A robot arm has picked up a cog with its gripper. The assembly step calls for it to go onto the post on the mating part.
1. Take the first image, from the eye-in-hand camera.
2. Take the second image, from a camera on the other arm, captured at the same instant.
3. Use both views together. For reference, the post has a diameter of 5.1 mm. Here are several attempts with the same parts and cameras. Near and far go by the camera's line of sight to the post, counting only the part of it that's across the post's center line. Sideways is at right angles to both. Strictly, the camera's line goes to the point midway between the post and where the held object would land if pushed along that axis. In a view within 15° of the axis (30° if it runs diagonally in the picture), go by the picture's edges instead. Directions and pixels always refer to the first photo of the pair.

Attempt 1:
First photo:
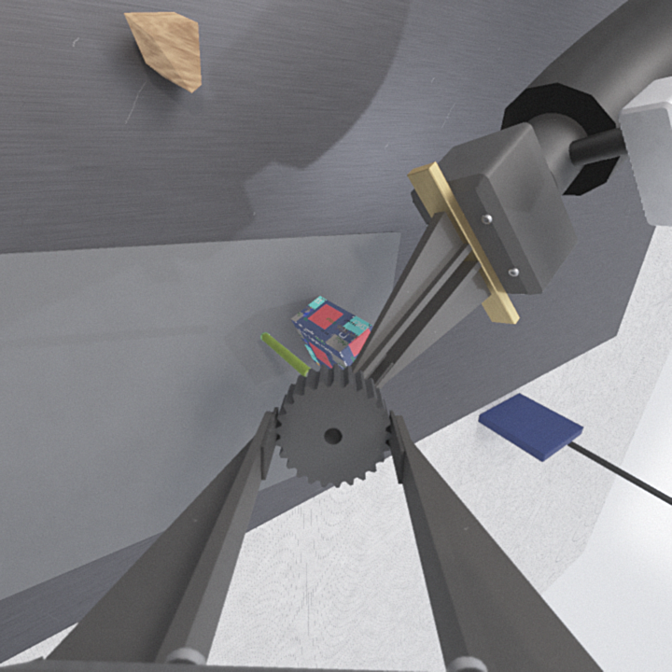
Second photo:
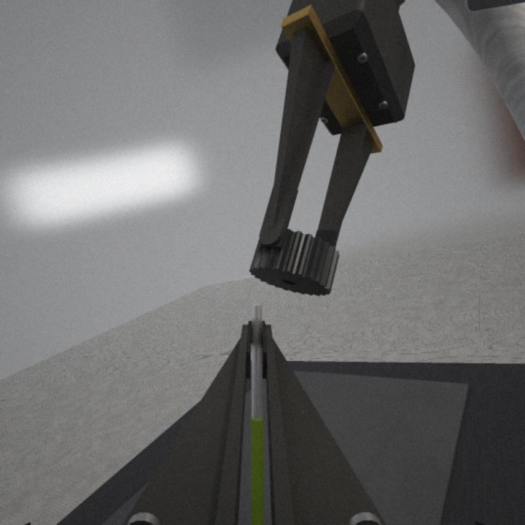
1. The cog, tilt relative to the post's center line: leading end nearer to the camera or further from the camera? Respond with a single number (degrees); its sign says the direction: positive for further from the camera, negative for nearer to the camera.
19
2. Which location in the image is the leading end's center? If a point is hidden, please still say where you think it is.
(333, 413)

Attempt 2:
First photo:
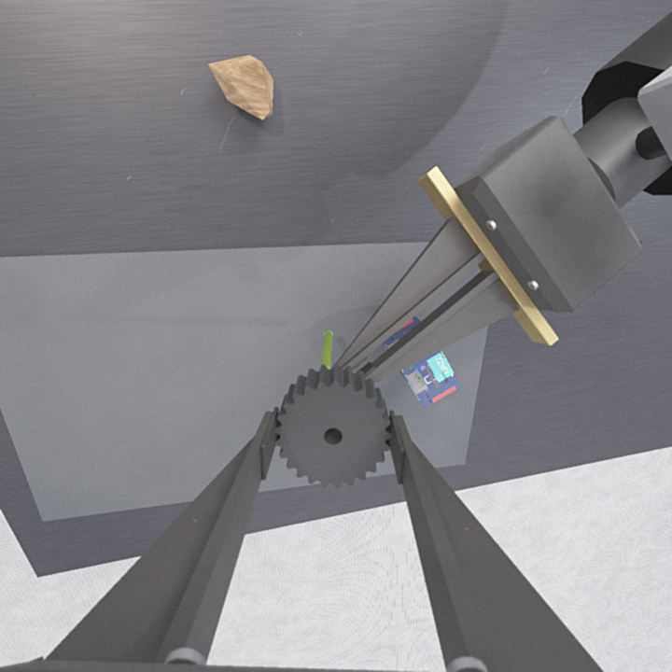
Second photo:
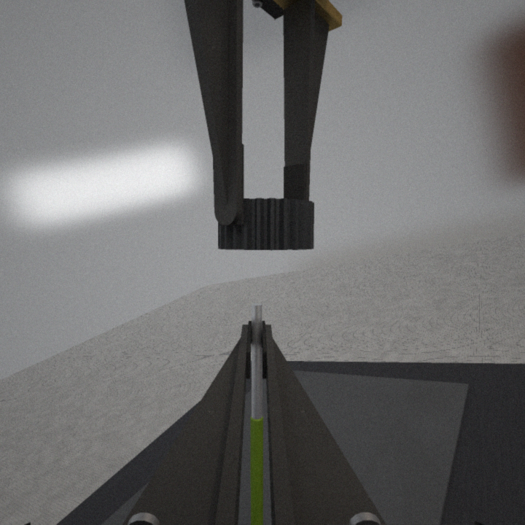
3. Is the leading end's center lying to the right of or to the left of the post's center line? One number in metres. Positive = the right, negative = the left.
0.0056
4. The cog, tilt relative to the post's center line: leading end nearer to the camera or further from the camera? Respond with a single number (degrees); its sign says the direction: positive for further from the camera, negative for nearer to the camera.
0
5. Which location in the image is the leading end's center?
(333, 413)
